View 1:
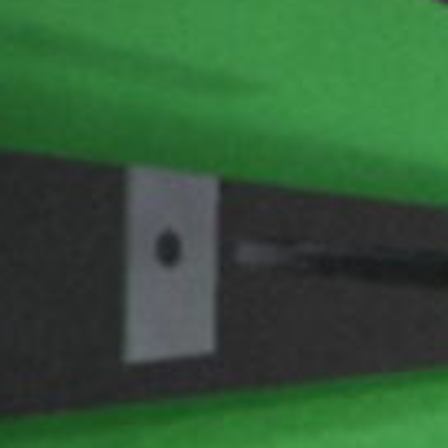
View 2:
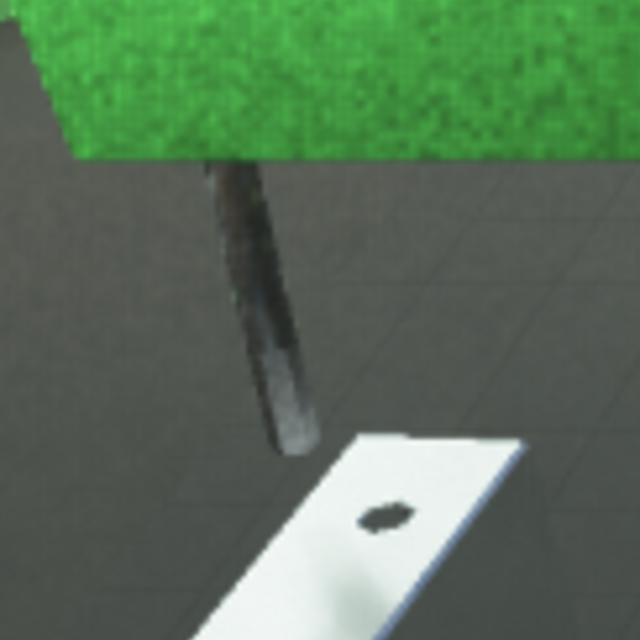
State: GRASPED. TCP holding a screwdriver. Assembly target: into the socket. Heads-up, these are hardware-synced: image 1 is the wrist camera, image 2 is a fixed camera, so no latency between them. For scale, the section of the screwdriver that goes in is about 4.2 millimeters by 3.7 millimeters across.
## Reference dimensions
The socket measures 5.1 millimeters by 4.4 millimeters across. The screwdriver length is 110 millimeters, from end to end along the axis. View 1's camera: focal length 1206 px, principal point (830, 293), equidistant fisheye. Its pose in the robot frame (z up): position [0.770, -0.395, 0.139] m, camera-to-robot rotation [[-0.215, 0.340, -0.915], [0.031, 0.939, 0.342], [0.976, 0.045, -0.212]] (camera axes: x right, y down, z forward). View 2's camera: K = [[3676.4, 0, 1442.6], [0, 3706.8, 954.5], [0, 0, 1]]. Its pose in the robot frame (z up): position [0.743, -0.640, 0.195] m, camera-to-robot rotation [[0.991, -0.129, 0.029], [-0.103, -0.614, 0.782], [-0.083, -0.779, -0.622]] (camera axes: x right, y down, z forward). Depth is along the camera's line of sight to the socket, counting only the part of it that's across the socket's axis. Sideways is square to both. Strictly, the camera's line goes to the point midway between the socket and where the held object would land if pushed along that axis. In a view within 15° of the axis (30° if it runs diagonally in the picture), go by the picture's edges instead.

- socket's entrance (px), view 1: (170, 248)
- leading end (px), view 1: (244, 251)
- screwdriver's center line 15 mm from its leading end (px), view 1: (337, 260)
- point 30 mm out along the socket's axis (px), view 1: (368, 255)
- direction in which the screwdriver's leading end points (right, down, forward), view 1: [-0.96, -0.09, 0.26]
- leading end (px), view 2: (296, 445)
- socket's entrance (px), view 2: (386, 516)
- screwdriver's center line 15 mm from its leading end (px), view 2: (258, 285)
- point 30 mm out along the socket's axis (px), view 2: (289, 200)
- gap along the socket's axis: 6.6 mm
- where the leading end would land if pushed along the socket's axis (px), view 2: (317, 512)
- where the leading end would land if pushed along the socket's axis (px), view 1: (205, 249)
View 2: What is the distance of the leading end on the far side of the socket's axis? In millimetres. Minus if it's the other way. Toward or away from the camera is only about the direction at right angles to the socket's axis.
+3.9
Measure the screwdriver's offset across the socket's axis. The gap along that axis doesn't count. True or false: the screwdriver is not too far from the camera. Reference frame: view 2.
False
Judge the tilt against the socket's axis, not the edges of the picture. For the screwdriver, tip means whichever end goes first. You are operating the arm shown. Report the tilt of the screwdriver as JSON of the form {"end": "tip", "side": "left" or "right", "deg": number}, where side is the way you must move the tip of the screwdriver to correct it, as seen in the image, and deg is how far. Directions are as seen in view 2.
{"end": "tip", "side": "right", "deg": 4}
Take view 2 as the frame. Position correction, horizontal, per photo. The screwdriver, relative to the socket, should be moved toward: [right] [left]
Right
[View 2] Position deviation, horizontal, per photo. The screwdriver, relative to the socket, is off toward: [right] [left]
Left
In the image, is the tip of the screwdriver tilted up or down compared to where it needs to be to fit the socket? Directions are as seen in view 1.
up
